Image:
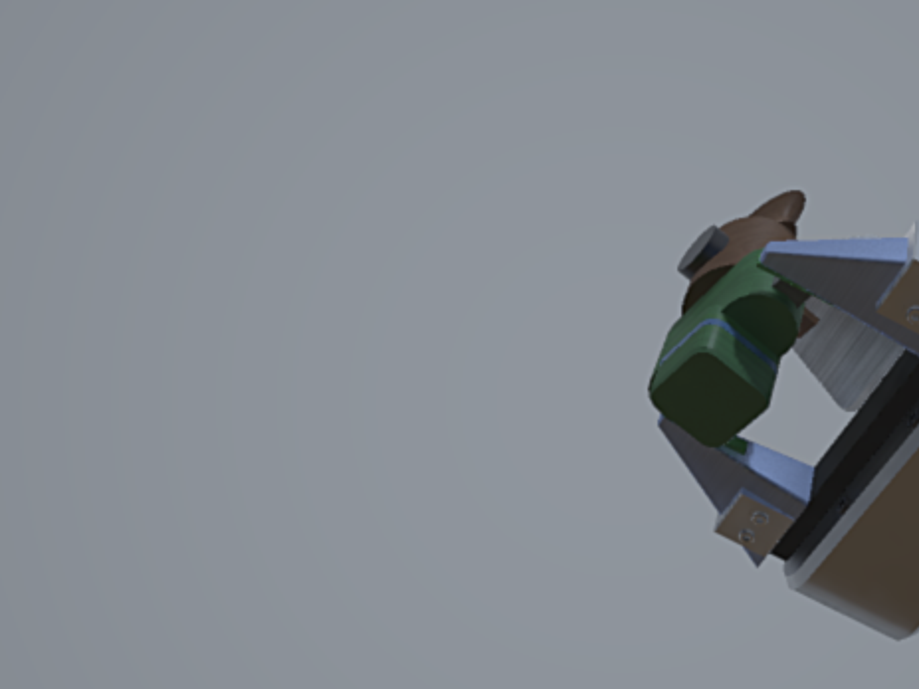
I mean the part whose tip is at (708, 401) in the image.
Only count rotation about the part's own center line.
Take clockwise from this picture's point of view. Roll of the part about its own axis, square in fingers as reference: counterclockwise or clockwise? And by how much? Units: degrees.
Clockwise, 13 degrees
